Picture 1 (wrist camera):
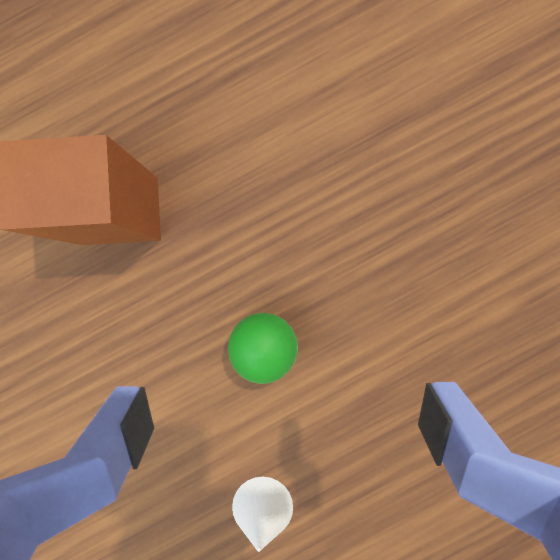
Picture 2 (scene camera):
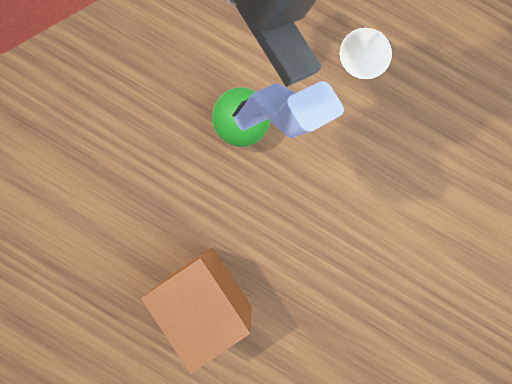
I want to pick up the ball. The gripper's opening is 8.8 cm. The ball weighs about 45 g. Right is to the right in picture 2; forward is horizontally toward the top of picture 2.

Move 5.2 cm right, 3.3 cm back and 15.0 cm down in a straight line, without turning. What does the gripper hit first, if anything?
The ball
